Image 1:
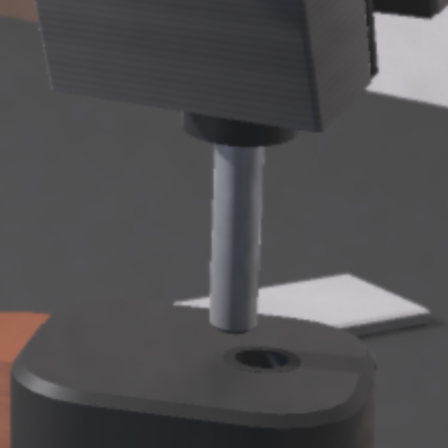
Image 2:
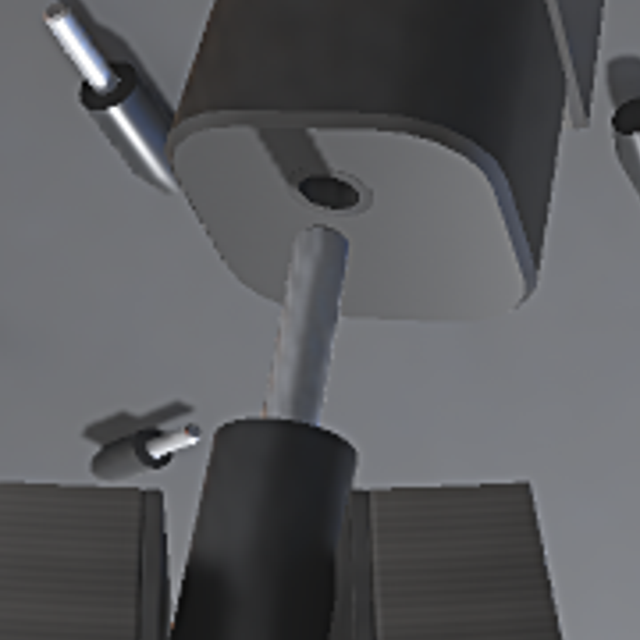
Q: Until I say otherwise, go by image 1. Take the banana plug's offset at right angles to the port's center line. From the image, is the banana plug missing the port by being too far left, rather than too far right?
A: Yes
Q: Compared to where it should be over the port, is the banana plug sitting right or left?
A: left
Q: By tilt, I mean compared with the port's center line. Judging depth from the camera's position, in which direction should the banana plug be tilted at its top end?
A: Away from the camera's position
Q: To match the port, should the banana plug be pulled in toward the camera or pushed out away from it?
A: Pulled in
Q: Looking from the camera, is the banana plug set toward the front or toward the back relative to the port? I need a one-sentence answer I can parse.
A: It is set toward the back.
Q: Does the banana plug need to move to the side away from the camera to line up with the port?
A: No
